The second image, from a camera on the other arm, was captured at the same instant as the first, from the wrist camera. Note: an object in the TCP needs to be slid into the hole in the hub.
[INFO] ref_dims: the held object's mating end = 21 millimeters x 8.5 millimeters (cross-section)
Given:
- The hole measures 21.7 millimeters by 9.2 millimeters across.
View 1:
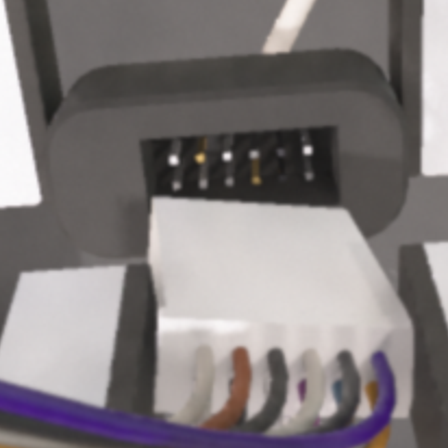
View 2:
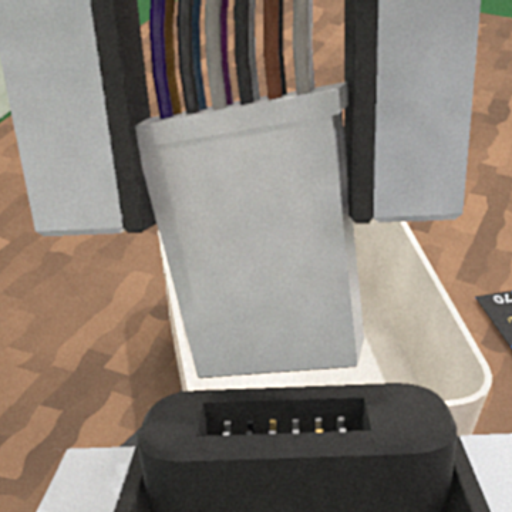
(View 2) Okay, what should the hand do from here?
Tilt the object's tail end 7 degrees right, pivoting on its leading end. Turn it 11 degrees counterclockwise, as seen from its tail end. Shift the object 5.8 mm toward the camera. Then push it straight in.
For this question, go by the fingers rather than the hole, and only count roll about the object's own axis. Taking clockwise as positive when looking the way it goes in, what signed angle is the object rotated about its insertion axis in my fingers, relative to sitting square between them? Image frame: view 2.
11°
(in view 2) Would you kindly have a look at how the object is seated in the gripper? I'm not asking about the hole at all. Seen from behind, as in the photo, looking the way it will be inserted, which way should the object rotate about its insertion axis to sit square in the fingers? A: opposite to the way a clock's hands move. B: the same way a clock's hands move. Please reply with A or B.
A
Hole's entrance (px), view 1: x=241, y=172
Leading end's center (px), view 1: x=246, y=239
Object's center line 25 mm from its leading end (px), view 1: x=283, y=348
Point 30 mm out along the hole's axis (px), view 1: x=242, y=291
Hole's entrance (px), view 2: x=283, y=416
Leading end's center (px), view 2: x=281, y=360
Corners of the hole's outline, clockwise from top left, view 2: x=203, y=402, x=364, y=397, x=371, y=430, x=196, y=436
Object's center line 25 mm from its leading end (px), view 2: x=244, y=147
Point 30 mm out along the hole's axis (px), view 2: x=272, y=153
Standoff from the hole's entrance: 5.2 mm
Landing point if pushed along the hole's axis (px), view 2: x=283, y=396
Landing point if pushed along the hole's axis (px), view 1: x=246, y=221
